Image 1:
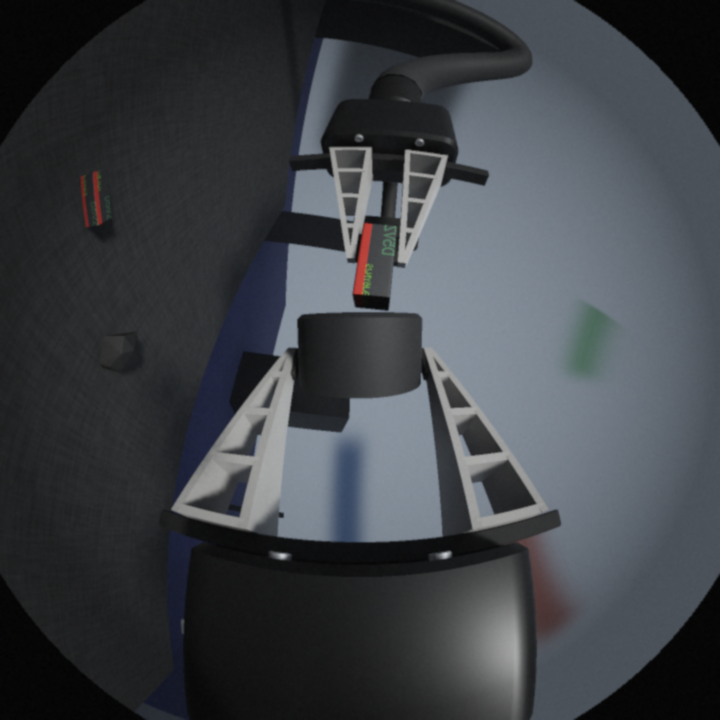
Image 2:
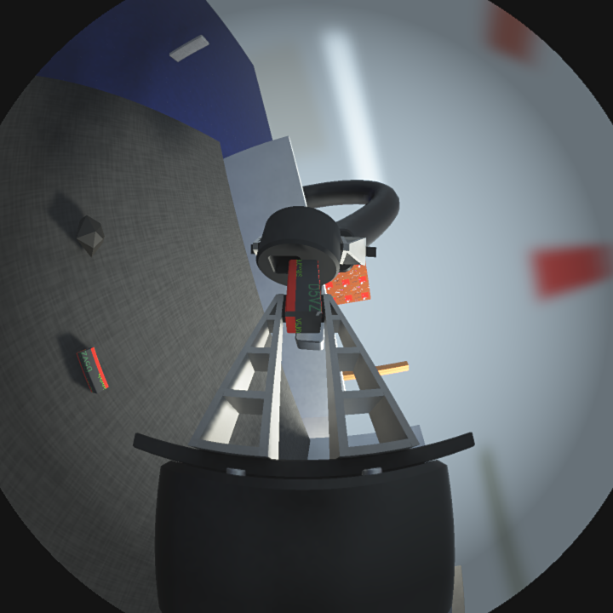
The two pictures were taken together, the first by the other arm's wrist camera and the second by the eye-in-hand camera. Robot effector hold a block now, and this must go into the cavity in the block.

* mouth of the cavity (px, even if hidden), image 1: (345,314)
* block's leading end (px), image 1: (371,302)
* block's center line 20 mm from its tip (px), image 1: (376,262)
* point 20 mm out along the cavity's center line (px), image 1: (345,266)
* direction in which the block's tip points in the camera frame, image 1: [-0.13, 0.98, -0.18]
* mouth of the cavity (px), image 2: (286,265)
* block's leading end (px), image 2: (303,271)
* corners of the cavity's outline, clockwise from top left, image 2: (268,256), (299,256), (302,273), (275,273)
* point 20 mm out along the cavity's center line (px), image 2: (280,296)
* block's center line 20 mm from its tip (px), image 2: (303,296)
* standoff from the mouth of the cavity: 4.8 mm
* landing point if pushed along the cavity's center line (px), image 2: (304,264)
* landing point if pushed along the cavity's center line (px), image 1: (371,314)

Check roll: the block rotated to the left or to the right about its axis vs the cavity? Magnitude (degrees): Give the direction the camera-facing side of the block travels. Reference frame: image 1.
5° left

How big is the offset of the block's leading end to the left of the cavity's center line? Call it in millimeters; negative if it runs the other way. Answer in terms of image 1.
-10.8

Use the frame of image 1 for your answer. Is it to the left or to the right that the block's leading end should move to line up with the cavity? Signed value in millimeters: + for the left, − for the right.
10.8

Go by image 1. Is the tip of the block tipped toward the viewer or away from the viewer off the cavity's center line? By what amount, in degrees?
19° toward

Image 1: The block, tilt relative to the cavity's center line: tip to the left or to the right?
left

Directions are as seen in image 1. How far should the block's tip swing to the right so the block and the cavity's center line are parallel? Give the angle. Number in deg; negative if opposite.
8
